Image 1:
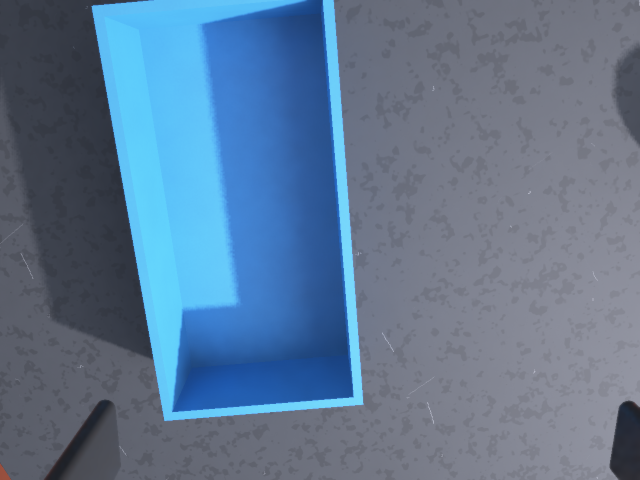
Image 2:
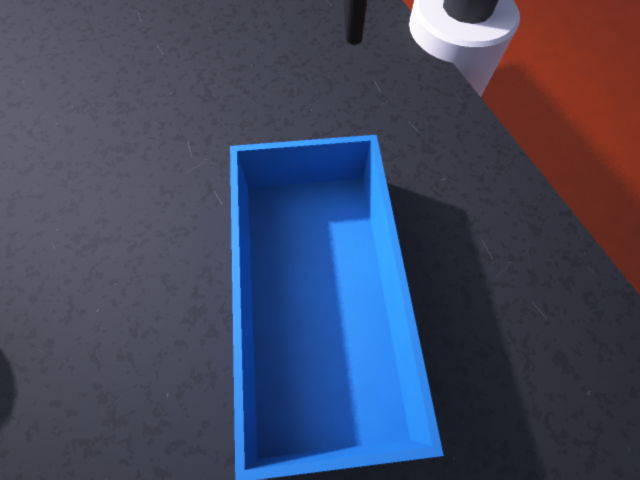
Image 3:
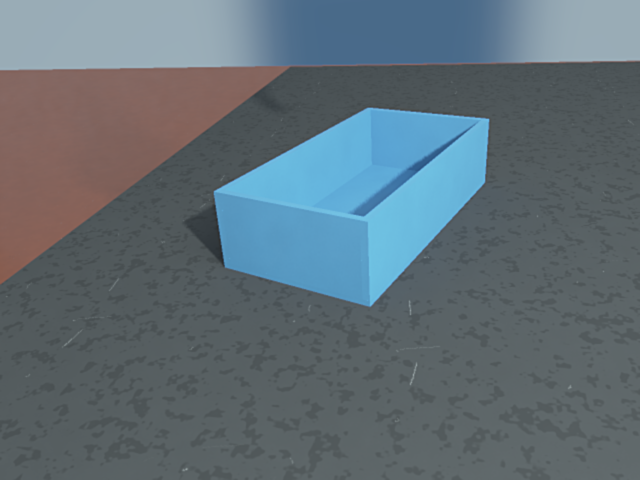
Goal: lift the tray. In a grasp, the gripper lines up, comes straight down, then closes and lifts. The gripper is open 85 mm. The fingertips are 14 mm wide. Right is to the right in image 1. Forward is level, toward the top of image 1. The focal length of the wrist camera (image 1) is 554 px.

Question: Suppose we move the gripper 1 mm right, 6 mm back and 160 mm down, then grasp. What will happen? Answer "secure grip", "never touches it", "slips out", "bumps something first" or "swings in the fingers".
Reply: secure grip
